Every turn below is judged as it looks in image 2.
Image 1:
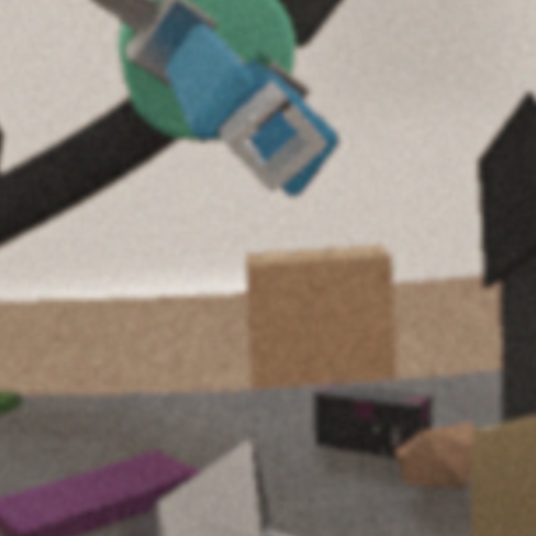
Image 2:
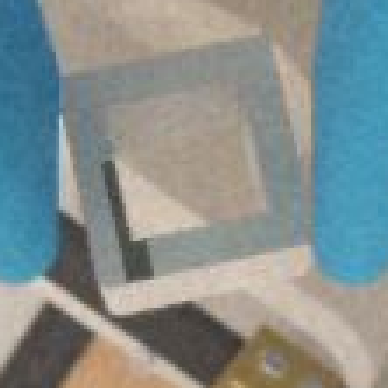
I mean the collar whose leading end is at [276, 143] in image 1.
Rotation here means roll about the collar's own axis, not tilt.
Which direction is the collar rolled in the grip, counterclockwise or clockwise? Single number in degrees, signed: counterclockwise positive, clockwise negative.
12.8
